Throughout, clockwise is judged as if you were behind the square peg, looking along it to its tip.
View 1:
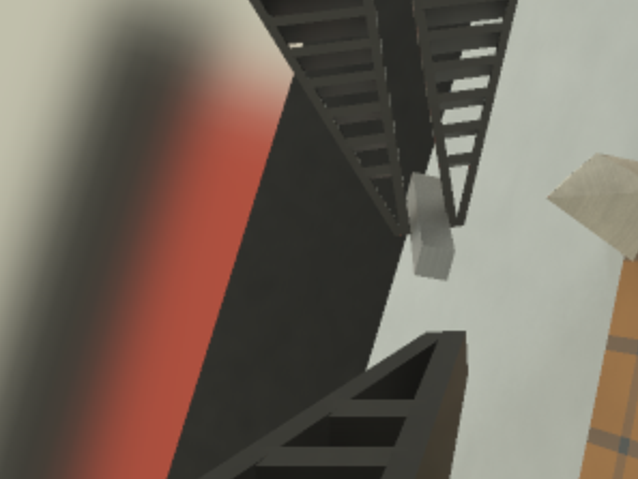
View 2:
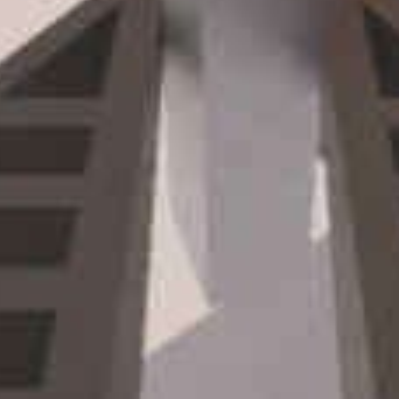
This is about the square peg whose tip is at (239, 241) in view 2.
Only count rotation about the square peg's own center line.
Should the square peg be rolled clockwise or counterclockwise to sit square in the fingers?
clockwise

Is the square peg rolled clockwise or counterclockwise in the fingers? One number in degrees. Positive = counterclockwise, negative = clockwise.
22
